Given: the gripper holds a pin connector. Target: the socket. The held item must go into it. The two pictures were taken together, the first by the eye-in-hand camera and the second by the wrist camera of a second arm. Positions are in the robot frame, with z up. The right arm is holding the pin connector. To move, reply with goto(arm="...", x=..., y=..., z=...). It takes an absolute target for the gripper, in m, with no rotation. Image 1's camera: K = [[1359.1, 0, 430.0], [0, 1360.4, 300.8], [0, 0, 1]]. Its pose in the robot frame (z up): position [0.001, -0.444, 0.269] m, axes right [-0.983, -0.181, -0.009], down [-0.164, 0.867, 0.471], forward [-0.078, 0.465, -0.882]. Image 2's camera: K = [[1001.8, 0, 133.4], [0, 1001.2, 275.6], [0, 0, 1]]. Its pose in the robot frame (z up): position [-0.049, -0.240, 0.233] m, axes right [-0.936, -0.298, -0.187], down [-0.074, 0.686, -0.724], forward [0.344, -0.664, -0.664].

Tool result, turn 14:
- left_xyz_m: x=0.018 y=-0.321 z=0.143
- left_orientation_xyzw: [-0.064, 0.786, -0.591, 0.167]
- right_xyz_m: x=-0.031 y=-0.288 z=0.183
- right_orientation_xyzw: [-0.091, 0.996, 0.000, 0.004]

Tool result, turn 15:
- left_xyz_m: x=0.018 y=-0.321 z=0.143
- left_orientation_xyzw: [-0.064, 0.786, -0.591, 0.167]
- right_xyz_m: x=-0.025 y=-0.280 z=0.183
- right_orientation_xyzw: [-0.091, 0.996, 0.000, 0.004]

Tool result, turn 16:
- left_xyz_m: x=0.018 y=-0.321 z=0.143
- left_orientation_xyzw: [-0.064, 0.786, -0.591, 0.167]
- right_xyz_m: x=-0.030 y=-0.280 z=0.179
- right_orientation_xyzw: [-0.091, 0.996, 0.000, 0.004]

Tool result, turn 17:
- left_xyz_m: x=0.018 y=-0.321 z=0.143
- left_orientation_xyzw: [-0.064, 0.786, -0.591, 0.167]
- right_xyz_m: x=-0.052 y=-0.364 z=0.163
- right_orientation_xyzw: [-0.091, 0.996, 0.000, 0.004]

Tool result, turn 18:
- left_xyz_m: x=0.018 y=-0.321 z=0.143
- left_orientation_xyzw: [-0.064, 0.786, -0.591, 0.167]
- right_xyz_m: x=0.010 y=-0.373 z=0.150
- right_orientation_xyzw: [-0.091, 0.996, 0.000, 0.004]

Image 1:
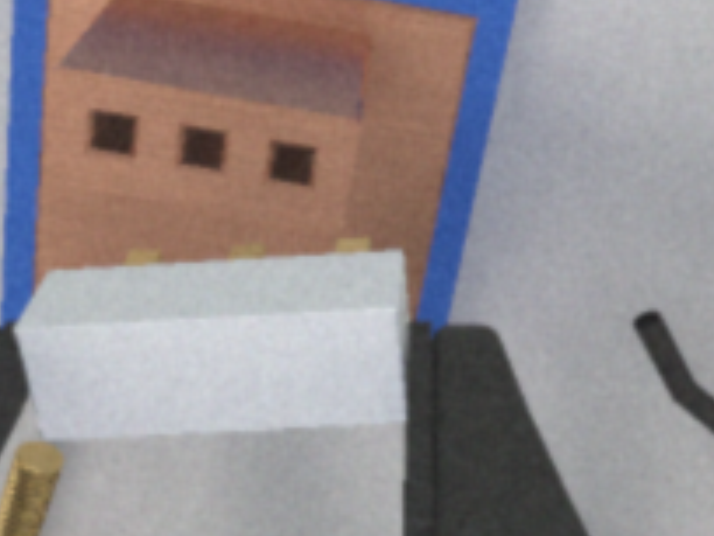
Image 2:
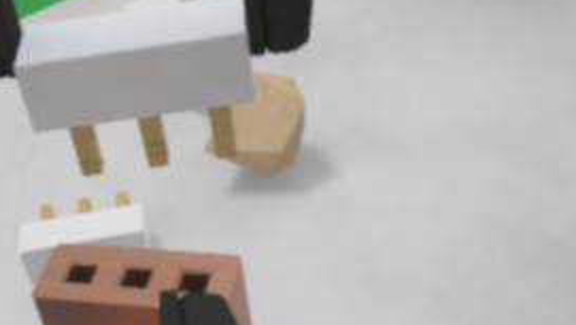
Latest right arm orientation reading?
[-0.091, 0.996, 0.000, 0.004]
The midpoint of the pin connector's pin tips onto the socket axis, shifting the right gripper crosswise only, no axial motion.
goto(arm="right", x=0.020, y=-0.373, z=0.150)
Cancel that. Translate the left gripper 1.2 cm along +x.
goto(arm="left", x=0.030, y=-0.321, z=0.143)
